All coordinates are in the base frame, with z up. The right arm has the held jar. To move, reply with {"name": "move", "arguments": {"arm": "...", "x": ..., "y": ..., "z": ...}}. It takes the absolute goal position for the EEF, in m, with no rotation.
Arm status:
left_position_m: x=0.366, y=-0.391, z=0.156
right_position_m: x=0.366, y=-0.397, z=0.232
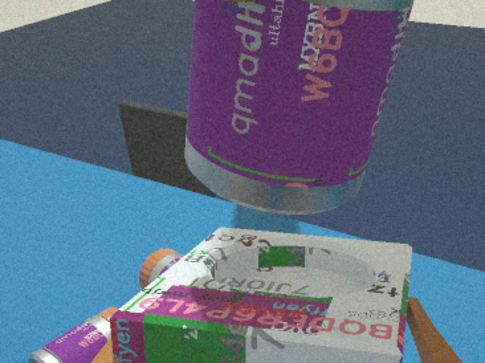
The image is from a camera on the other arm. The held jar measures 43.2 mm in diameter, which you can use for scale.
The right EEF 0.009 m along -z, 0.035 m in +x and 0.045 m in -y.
{"name": "move", "arguments": {"arm": "right", "x": 0.401, "y": -0.442, "z": 0.223}}
